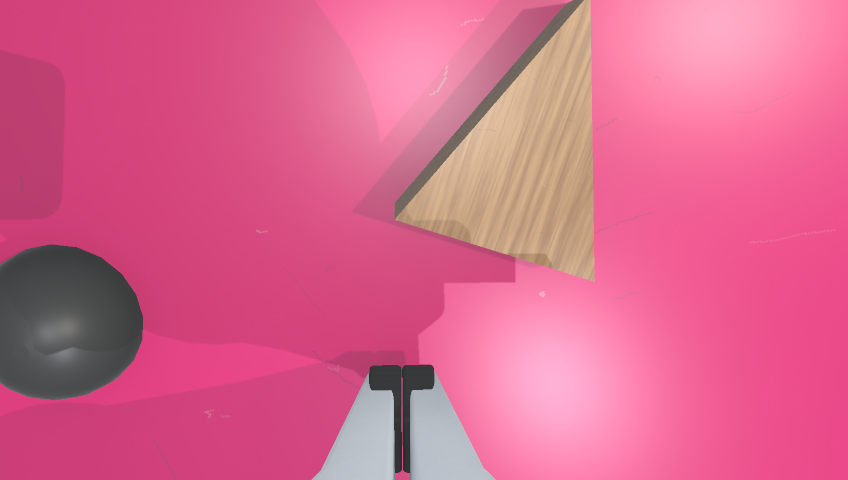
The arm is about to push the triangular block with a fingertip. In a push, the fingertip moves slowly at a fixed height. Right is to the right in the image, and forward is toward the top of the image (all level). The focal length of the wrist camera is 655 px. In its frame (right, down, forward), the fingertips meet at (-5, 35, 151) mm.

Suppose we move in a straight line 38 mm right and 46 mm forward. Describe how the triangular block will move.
It slides, and turns counterclockwise by about 35° (seen from above).
